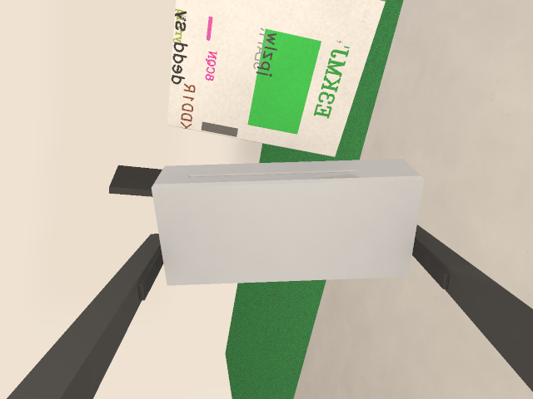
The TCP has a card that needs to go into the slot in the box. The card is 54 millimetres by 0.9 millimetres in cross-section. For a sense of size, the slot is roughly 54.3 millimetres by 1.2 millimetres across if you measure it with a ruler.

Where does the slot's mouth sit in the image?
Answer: [273, 173]
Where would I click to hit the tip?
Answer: [252, 141]
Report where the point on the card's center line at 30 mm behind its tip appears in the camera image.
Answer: [272, 43]
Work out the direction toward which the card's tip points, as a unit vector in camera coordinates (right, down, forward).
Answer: [-0.20, 0.83, 0.52]
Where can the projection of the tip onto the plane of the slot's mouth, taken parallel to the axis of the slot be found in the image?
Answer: [254, 171]
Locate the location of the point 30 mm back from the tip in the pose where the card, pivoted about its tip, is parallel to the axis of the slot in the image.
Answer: [248, 39]
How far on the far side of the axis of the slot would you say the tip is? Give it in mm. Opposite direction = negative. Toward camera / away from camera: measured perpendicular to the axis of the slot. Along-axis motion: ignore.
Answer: 2.4
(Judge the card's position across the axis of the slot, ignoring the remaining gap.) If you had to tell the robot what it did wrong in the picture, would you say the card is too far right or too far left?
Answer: I'd say it's too far left.
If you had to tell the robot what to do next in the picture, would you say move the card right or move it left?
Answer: I'd say move it right.
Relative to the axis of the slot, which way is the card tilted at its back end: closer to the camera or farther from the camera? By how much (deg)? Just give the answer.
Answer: Closer, 7°
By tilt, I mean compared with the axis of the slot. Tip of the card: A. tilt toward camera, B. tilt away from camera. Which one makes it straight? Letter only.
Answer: A
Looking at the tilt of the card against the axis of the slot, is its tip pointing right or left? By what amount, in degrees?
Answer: Left, 13°
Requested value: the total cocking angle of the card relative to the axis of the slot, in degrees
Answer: 15°
